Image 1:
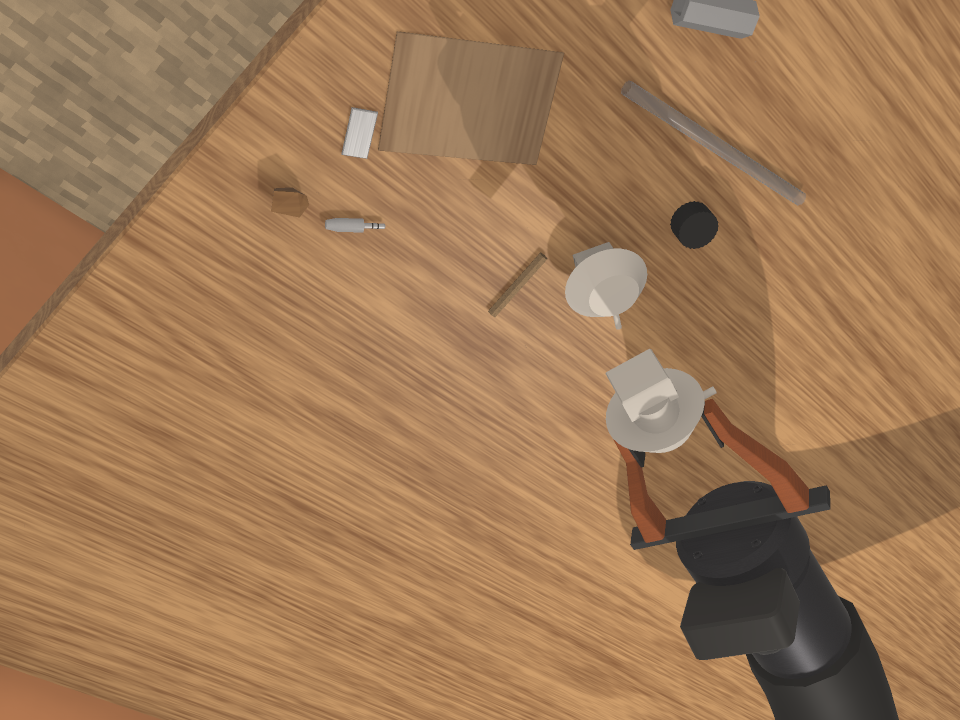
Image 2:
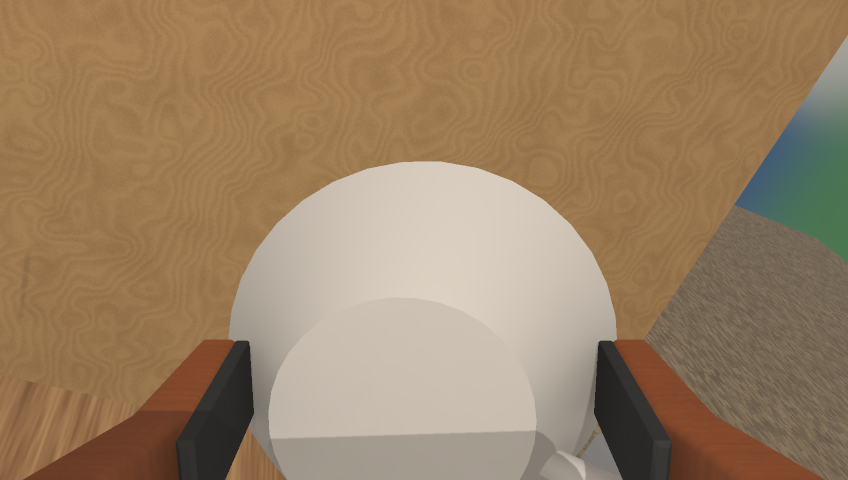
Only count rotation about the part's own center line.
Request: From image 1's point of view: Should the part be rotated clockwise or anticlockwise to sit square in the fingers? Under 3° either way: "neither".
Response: clockwise

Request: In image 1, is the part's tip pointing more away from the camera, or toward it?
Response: toward

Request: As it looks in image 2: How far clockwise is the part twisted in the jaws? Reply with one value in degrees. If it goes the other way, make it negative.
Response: 25

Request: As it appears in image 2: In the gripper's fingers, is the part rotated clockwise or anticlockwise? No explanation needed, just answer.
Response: clockwise

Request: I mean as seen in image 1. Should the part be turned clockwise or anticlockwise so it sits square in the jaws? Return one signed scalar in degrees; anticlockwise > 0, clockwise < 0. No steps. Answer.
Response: -25
